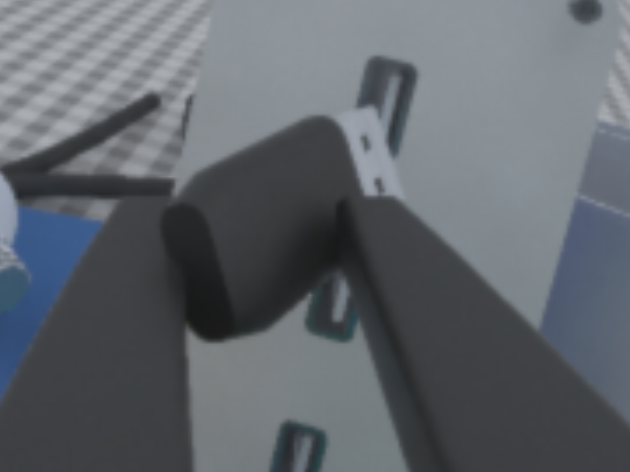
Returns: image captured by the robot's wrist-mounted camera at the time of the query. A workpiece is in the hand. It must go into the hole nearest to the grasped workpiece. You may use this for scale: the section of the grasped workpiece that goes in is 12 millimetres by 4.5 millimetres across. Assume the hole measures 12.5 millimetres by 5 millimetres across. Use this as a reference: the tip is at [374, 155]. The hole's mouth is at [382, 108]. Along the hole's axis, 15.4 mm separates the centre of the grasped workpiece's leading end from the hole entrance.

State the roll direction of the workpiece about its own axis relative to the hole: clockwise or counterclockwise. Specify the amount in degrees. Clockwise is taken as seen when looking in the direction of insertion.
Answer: counterclockwise, 33.3 degrees
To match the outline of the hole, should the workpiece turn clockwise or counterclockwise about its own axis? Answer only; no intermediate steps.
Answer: clockwise
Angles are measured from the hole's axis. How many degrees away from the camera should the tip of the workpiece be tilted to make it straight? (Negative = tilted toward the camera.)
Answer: -7.6°
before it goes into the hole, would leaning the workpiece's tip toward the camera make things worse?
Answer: no
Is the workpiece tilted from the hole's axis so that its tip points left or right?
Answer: right
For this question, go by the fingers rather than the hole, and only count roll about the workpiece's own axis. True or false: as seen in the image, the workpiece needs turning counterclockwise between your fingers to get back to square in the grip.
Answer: False
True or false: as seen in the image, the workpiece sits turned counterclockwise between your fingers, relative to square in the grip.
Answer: True
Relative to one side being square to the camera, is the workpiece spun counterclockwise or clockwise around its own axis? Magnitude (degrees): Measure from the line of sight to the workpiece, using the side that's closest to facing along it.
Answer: clockwise, 19.1 degrees
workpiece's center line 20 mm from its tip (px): [303, 202]
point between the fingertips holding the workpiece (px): [257, 225]
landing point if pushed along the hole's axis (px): [371, 111]
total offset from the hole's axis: 1.6 mm
